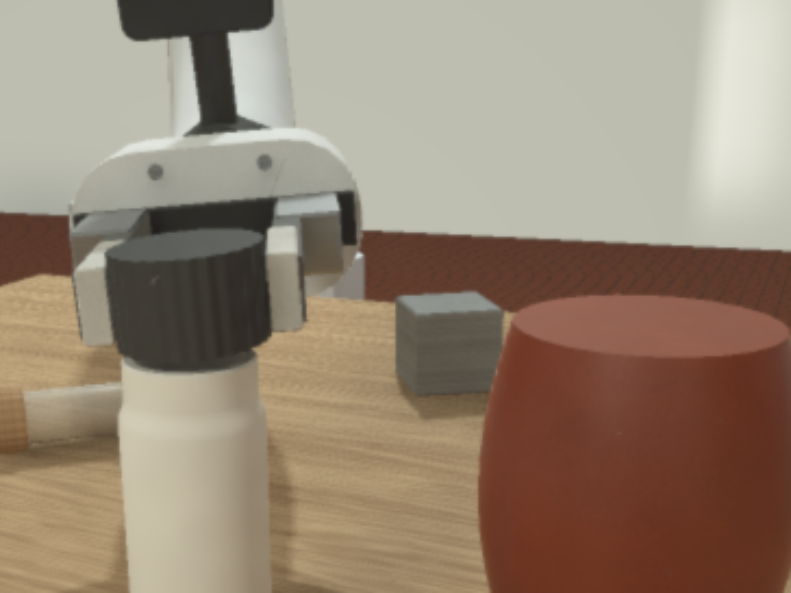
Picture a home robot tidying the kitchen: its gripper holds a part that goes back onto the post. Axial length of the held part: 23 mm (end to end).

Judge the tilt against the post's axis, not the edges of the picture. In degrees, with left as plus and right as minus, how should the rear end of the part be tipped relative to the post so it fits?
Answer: -3.4°

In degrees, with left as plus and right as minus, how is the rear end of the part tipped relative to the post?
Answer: +3.4°

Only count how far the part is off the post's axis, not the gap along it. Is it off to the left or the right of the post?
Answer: right

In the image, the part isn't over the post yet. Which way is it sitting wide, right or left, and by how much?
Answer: Right, 1 mm
